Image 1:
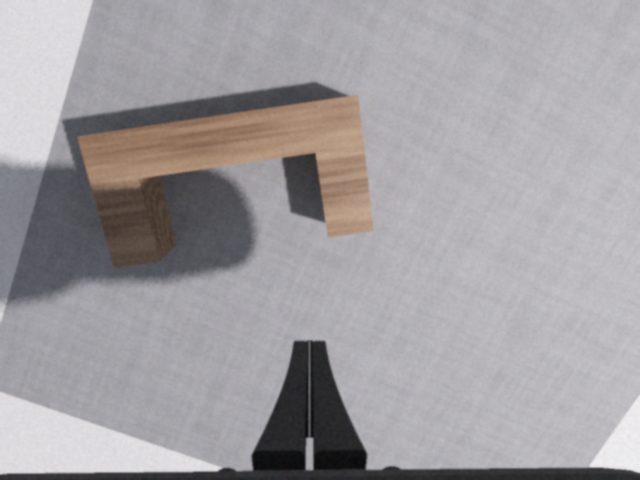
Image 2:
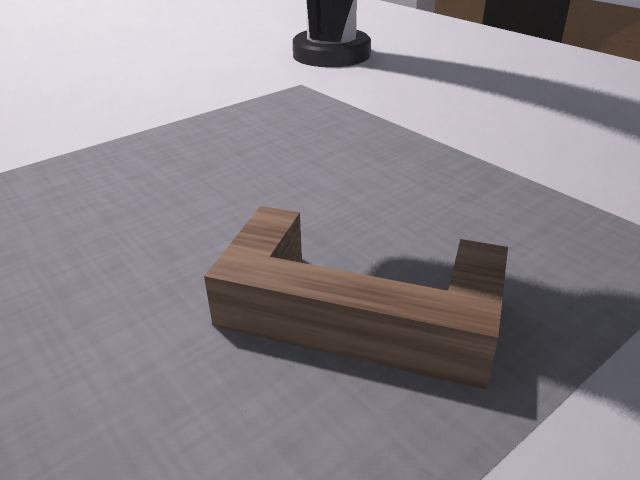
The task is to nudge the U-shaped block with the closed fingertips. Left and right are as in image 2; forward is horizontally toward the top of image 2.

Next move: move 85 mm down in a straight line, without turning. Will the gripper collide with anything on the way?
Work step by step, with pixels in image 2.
Path of the gripper's tip: [325, 41] to [327, 196]
Height above the table: 121 mm to 36 mm
Nothing is in the way.
Answer: No
